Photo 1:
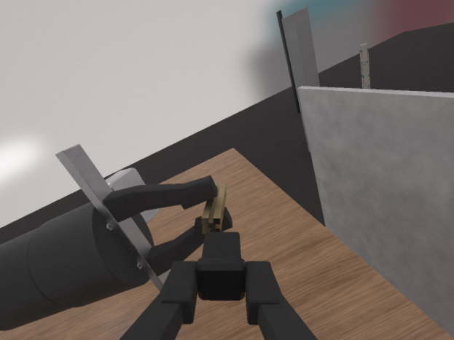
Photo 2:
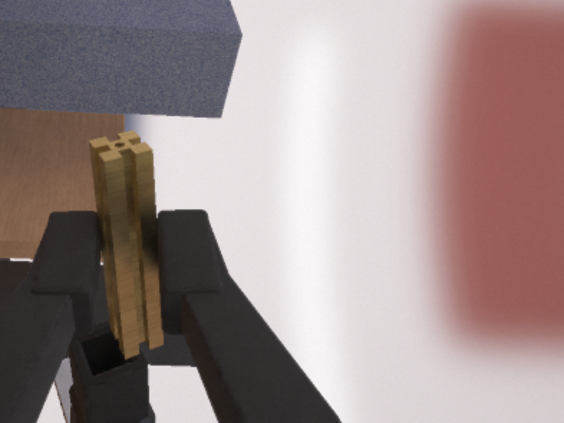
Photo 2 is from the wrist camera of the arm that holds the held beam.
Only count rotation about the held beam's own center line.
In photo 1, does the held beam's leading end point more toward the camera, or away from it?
Toward

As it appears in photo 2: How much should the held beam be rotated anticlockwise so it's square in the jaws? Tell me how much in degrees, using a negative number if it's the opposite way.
-22.7
